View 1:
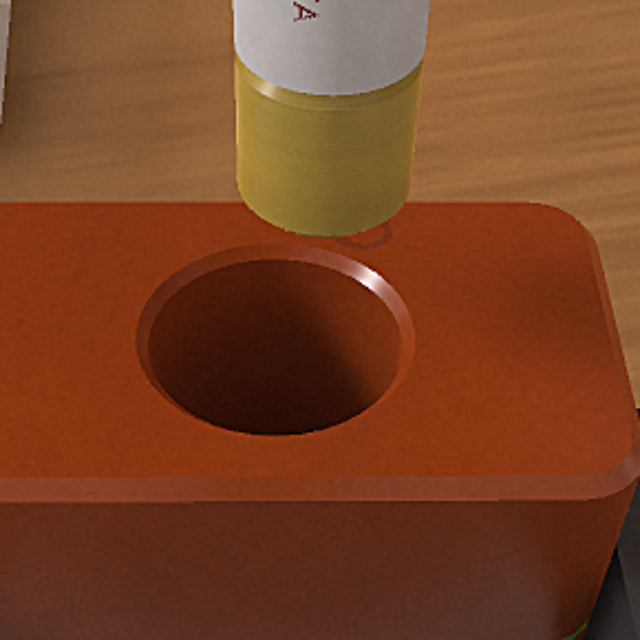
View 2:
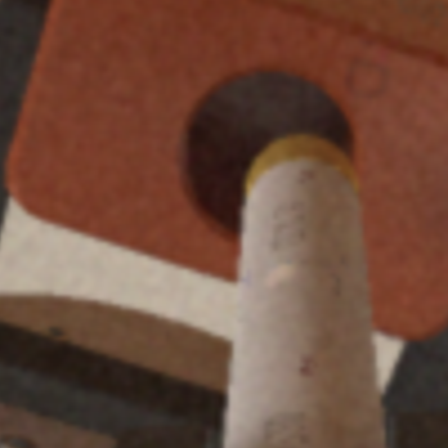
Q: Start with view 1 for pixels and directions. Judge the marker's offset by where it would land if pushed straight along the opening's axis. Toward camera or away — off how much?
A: 1 mm away from the camera.
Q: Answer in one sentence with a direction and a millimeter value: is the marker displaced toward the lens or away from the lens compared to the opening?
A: It is displaced 1 mm away from the lens.
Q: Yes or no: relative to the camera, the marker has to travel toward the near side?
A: Yes
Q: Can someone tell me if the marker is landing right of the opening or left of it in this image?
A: It's landing right of it.
